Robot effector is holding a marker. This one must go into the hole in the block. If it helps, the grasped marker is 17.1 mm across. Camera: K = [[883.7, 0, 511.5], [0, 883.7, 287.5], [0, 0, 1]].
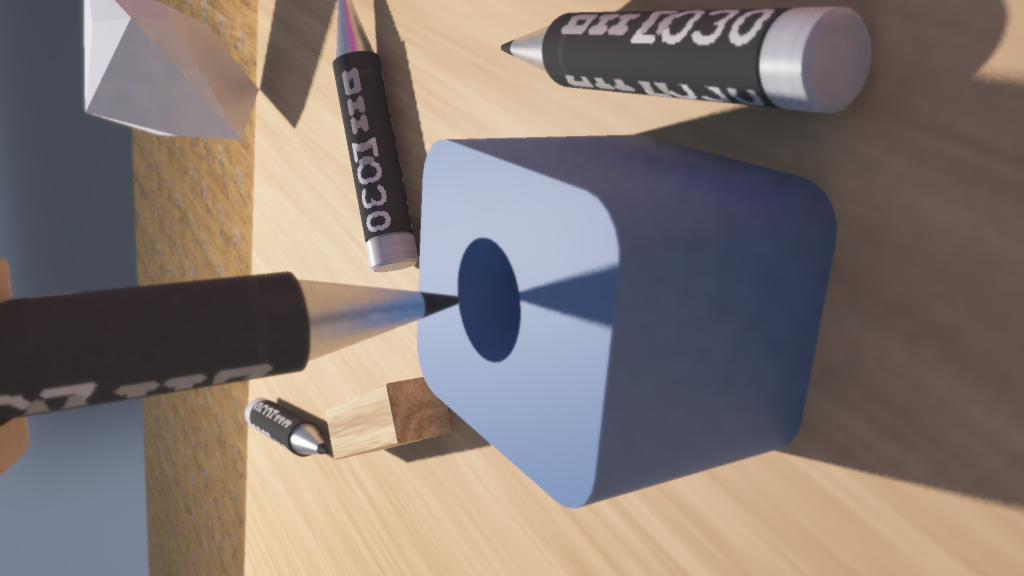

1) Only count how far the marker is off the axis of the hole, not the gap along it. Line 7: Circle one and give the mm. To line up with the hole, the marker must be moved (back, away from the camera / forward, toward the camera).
Back, away from the camera, 1.9 mm
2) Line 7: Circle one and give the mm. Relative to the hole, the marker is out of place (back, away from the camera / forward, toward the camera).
Forward, toward the camera, 1.9 mm
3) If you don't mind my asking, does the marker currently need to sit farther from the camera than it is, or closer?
farther
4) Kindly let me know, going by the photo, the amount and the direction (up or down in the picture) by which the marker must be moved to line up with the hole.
Down, 0.8 mm
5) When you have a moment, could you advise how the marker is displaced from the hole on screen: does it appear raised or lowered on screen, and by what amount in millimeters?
Raised, 0.8 mm
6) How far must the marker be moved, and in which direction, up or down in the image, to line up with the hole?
0.8 mm down
